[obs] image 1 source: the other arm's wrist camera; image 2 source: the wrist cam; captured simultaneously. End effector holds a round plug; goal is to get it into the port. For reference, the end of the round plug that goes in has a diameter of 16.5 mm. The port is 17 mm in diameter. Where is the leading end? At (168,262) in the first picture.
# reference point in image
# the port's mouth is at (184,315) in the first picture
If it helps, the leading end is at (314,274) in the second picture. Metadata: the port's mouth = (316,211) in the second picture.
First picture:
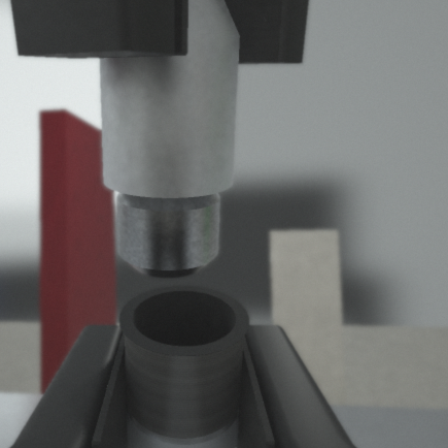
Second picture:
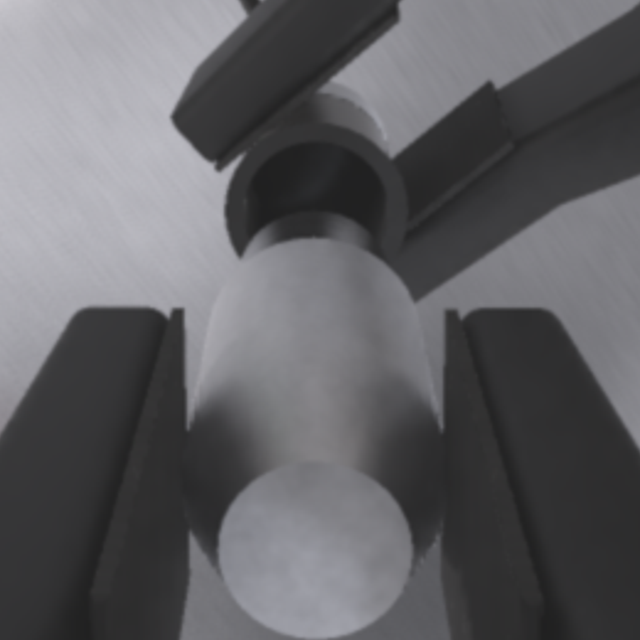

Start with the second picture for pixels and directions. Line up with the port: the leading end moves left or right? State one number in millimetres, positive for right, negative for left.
0.2

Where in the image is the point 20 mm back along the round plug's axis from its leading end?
(314,373)

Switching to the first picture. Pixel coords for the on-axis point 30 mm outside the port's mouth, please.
(187,133)

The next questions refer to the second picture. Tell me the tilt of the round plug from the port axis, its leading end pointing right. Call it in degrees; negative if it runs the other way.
0

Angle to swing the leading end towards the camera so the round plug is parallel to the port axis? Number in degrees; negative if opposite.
0

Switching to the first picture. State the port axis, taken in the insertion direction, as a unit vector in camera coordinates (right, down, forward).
[-0.01, 0.97, 0.26]

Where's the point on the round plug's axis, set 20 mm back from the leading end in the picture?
(168,142)

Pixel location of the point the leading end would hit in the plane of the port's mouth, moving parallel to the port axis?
(168,306)

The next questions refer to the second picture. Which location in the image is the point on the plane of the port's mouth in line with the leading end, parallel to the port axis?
(314,243)

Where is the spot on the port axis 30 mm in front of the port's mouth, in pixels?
(317,342)

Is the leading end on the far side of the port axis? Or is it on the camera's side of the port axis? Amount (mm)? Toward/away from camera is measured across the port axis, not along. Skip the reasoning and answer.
3.9 mm to the far side

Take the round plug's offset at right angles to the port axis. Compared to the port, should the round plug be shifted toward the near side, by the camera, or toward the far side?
Toward the near side, 3.9 mm.
